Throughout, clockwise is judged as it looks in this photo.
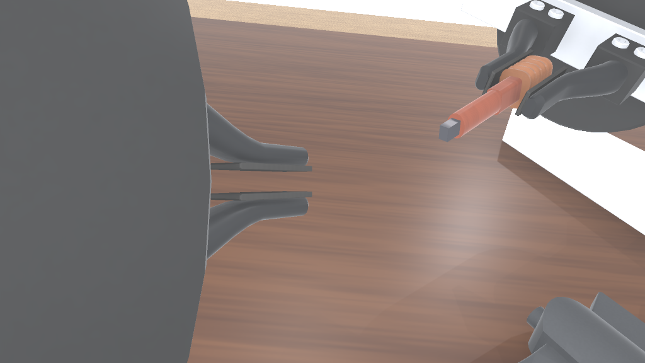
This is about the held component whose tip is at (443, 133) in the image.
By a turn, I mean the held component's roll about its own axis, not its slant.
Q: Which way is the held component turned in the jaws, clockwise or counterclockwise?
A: Counterclockwise
